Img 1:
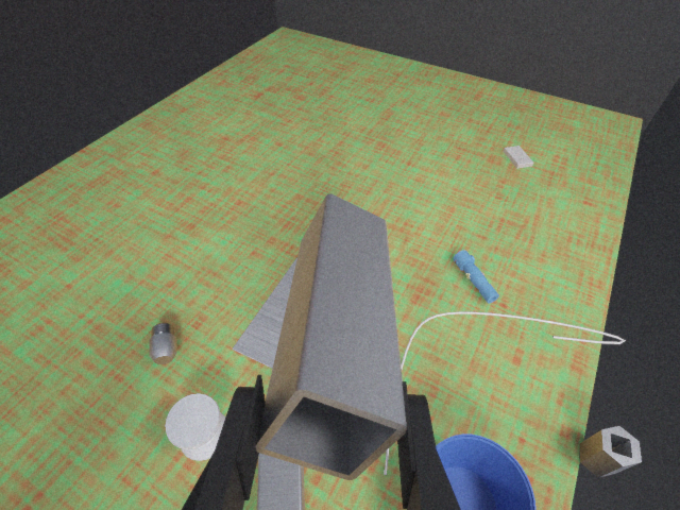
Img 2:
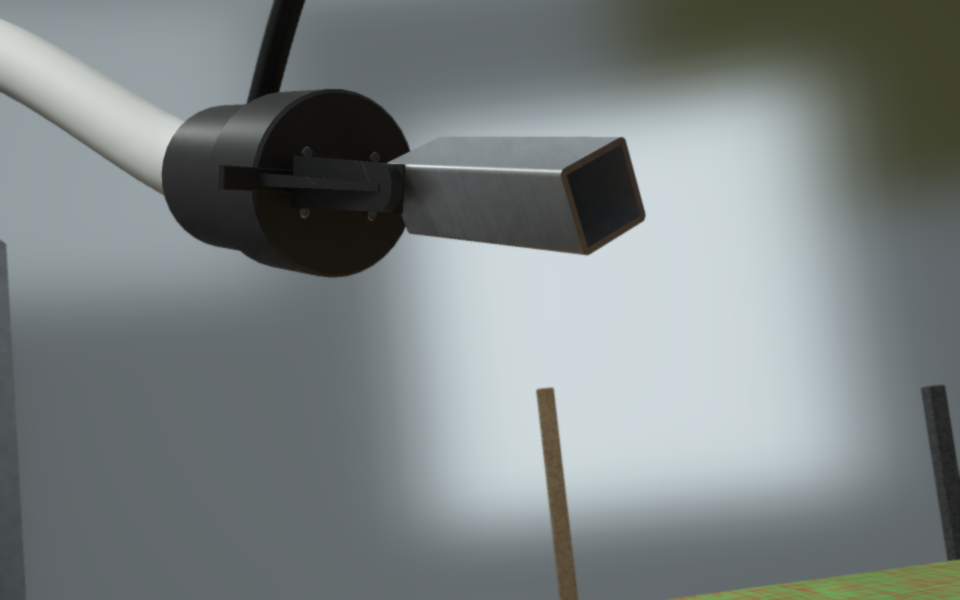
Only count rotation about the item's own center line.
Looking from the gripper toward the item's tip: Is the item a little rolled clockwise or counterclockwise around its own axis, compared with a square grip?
clockwise
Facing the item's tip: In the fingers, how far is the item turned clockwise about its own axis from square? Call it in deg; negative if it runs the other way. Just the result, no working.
-26
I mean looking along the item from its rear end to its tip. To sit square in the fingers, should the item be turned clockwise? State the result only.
no
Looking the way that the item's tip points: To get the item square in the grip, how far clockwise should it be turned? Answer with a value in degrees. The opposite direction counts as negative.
-26
